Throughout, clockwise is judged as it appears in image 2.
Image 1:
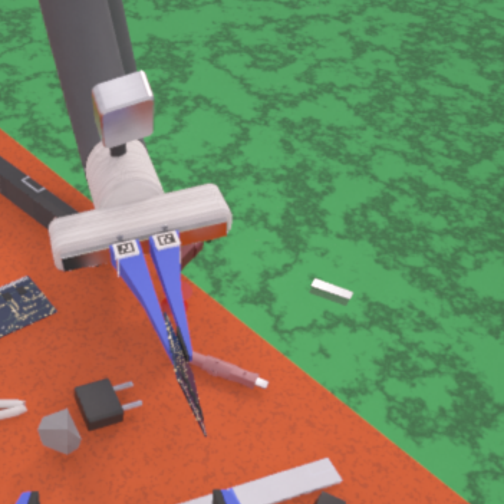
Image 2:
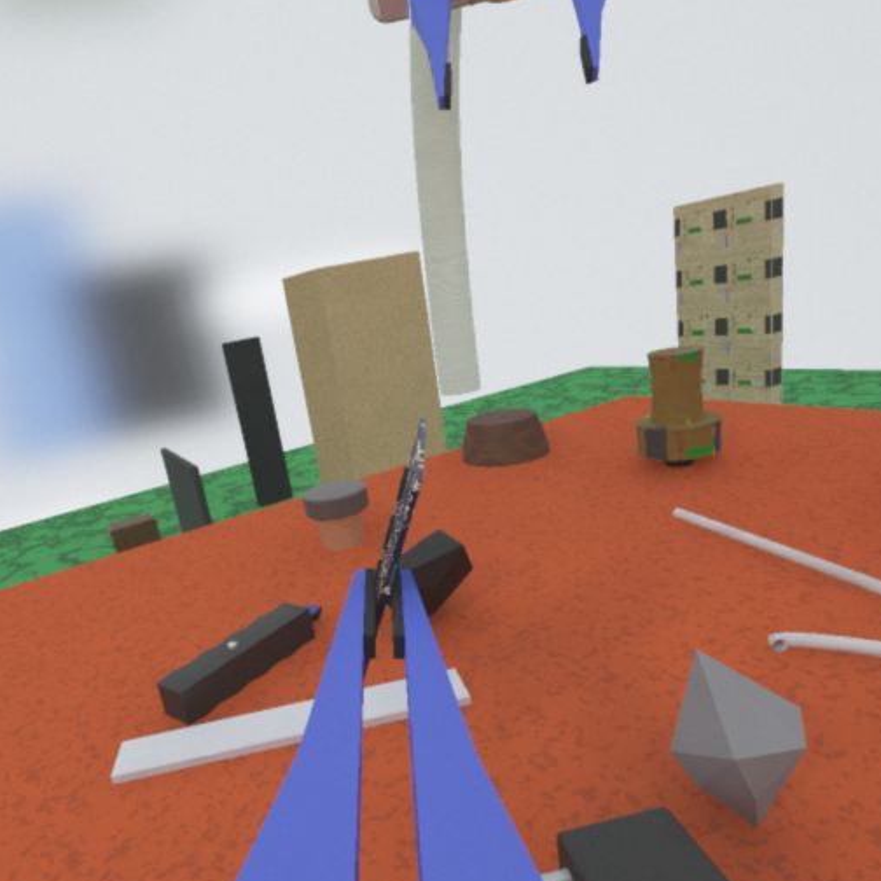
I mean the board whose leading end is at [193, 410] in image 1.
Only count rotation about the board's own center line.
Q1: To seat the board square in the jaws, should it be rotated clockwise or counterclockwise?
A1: Counterclockwise
